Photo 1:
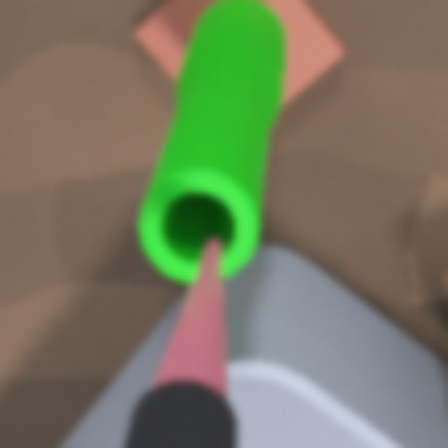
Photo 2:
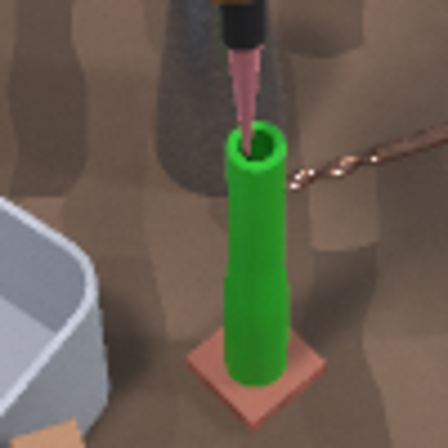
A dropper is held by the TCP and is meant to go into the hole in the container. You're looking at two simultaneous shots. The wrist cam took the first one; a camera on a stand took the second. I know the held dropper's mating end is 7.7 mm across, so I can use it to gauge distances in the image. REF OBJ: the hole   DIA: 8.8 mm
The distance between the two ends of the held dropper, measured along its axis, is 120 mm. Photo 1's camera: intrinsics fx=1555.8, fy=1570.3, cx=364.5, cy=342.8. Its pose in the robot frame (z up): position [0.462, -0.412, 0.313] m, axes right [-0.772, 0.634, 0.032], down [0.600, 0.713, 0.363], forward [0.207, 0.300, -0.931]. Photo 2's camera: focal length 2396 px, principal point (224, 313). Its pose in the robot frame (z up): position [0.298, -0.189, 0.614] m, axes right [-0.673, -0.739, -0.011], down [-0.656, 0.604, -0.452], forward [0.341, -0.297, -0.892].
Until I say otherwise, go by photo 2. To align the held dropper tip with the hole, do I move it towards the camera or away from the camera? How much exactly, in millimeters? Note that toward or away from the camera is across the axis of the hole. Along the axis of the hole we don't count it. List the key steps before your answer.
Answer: Photo 2: leading end at (246, 152), hole at (256, 145)
Photo 1: leading end at (214, 247), hole at (198, 228)
Let g be the gap along the axis, d the offset away from photo 2's camera, and s the offset to the right in photo 2
s ≈ -2.1 mm
In photo 2 it looks -1.5 mm out along the axis: 0.51 g + 0.86 d = -1.5
In photo 1 it looks 2.2 mm across the axis (right is positive): -0.98 d - 0.2 s = 2.2
Solving: g = 0.1 mm, d = -1.8 mm
Answer: Away, 1.8 mm
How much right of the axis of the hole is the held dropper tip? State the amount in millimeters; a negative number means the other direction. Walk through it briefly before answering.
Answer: Leading end at (246, 152), hole at (256, 145)
Gap along the axis ≈ 0.2 mm
Pushed straight in, it lands at (246, 152)
Its miss has a component of 9.3 px left
Scale that way ≈ 4.37 px/mm
Offset = 9.3 / 4.37 = 2.1 mm
Answer: -2.1
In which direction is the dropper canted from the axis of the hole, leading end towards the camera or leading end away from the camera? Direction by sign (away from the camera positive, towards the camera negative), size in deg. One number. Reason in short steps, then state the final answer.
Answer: Leading end at (246, 152)
50 mm back along its center line: (243, 31)
If it were straight, that would be at (246, 30)
The difference has a component of 1.1 px towards the camera
At about 3.99 px/mm, that's 1.1 / 3.99 = 0.3 mm
Its rear end leans asin(0.3 / 50) = 0° that way
Answer: 0
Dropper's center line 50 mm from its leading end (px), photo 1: (183, 434)
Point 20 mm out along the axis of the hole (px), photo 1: (185, 286)
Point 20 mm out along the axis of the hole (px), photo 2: (256, 99)
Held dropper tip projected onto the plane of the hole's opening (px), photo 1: (214, 246)
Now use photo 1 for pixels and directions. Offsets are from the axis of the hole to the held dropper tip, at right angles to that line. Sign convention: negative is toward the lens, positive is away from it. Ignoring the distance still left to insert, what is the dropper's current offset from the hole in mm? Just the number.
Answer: 1.8
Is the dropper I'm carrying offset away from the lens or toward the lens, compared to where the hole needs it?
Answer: It's offset away from the lens.
